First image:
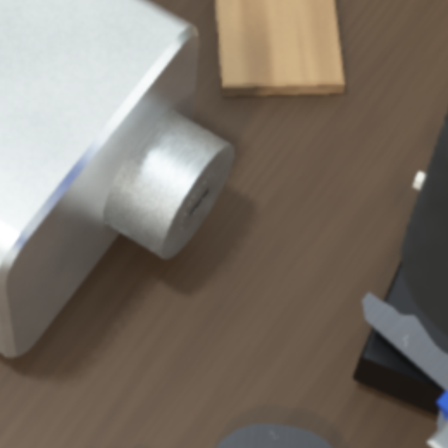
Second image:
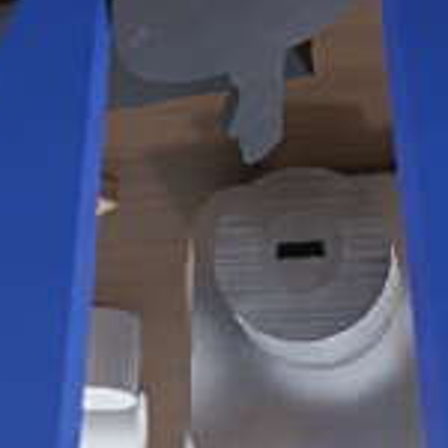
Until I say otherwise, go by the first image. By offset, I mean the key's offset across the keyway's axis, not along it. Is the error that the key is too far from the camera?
No
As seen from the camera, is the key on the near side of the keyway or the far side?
near
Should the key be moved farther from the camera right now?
Yes
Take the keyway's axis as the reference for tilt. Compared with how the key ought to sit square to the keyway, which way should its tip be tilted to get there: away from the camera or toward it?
Toward it
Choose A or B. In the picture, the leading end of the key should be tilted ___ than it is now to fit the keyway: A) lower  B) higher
A
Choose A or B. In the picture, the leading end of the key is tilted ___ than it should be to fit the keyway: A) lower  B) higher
B
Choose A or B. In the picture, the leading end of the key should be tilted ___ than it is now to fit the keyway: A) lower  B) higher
A
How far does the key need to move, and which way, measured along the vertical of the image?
1.1 mm toward the bottom
